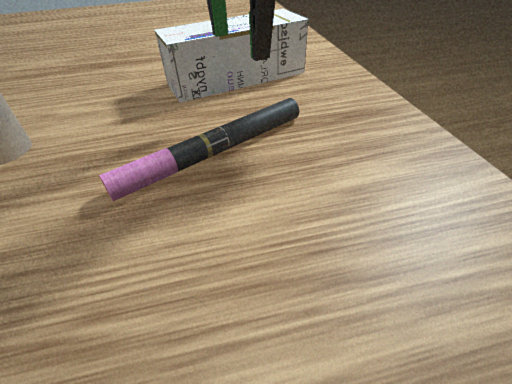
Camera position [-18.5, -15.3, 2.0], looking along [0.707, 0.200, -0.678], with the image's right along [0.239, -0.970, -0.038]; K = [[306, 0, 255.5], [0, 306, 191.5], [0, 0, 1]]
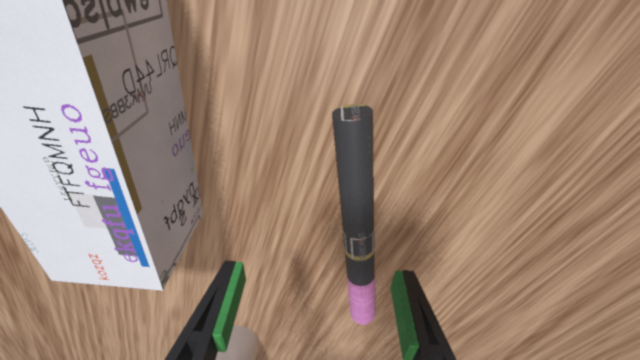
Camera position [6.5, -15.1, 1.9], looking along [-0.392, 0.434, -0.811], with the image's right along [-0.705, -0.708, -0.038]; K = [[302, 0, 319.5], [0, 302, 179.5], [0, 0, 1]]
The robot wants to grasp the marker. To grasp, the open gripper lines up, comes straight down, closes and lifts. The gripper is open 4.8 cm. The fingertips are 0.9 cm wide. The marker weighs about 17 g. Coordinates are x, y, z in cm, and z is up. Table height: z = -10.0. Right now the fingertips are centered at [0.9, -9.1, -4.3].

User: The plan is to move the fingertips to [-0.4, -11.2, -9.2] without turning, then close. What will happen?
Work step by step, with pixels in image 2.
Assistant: Open fingertips: [323, 173] and [431, 179]
Their height above the table: 0.8 cm
Way in: clear.
The fingers overlap it by 0.8 cm from their tips.
Width at the pads: 1.5 cm
Once gripped, the pads press on it about 5° from head-on.
Weight: about 17 g
Center of mass: [358, 238], 4.1 cm horizontally from the middle of where it's gripped
The pads can hold that.
Answer: It's held firmly, and lifts cleanly.

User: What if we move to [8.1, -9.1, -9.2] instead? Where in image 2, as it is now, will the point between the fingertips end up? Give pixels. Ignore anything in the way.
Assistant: [183, 68]

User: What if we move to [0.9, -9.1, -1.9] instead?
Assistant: [314, 349]
